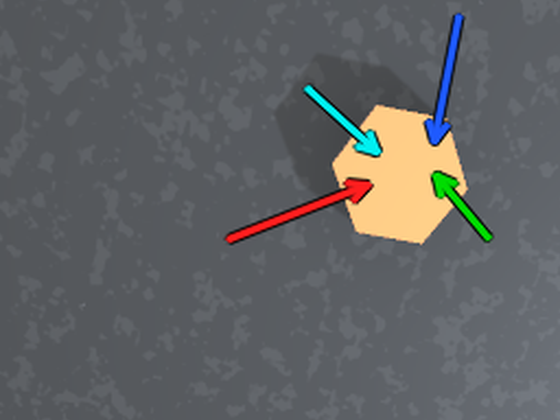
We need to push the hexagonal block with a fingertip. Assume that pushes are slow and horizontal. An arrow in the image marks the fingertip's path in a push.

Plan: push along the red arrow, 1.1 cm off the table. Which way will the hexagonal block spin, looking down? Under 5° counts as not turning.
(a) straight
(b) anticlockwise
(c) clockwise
a
